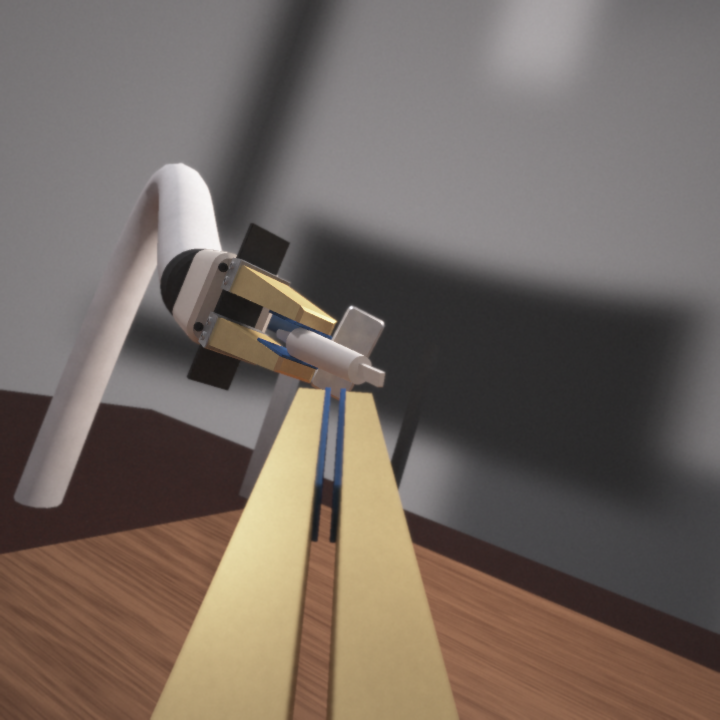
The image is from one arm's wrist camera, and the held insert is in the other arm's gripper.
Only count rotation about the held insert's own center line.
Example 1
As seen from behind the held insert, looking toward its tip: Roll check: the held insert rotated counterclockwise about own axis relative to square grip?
no
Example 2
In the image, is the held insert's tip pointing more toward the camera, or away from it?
toward
